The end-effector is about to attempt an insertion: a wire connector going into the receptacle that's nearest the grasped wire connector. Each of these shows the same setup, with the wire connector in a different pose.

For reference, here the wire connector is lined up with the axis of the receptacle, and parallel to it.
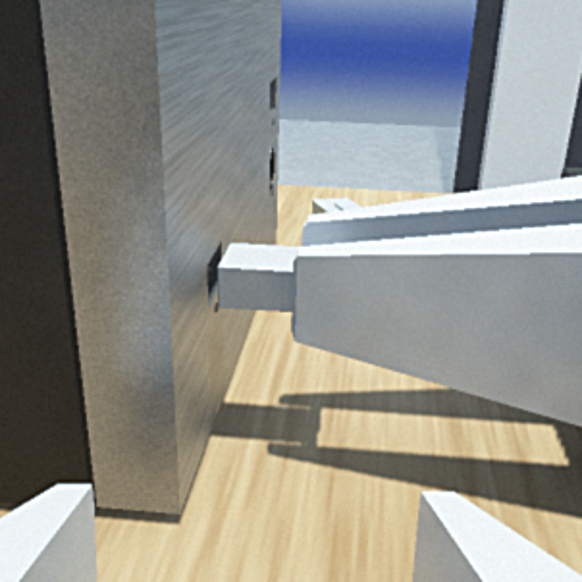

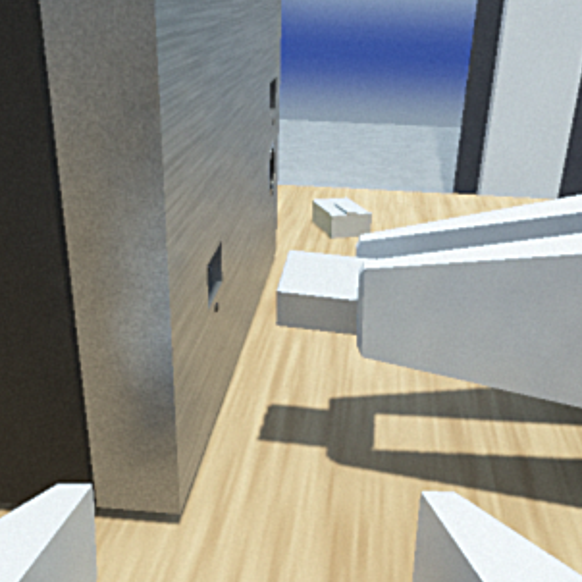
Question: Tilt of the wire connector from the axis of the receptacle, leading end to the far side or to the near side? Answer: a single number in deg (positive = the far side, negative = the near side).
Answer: +2
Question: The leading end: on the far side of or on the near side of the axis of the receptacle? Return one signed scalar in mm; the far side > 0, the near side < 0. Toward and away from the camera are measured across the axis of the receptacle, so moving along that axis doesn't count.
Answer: +1
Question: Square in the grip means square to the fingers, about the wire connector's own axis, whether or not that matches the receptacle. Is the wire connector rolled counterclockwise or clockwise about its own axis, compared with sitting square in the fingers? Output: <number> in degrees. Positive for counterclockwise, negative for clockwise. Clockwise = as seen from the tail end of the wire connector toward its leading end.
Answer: +18
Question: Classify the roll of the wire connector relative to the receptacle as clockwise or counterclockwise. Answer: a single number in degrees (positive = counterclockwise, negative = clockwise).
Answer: +13
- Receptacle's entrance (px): (215, 274)
